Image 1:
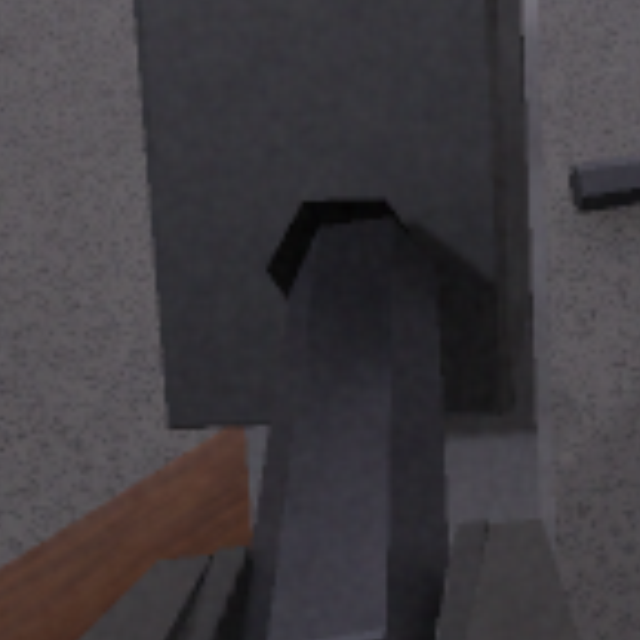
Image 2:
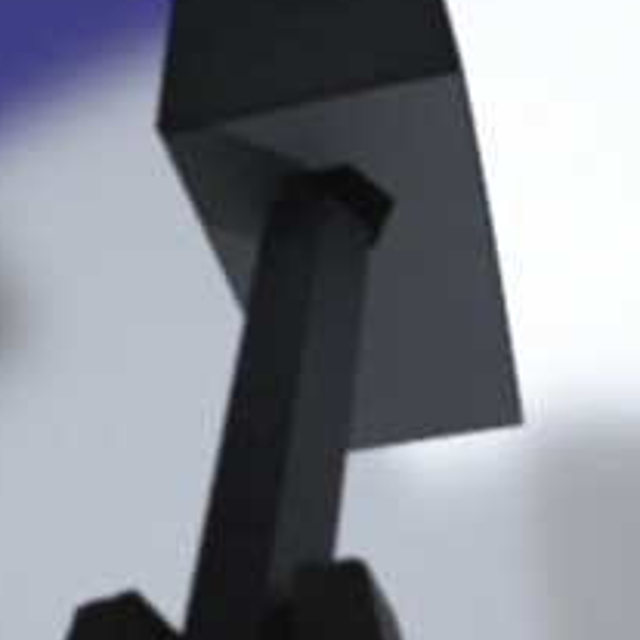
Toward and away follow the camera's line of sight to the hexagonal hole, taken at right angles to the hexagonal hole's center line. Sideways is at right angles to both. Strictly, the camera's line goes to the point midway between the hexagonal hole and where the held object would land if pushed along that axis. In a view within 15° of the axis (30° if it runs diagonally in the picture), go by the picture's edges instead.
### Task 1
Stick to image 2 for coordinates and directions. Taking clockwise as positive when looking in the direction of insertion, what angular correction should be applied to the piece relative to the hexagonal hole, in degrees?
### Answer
4°
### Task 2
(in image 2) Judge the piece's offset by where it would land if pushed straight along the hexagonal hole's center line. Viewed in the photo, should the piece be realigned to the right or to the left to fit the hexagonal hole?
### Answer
Right
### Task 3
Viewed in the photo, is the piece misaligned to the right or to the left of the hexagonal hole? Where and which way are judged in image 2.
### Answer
Left
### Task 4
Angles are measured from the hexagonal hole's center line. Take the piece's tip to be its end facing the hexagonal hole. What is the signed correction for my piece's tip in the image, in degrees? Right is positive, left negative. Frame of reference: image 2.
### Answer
-8°
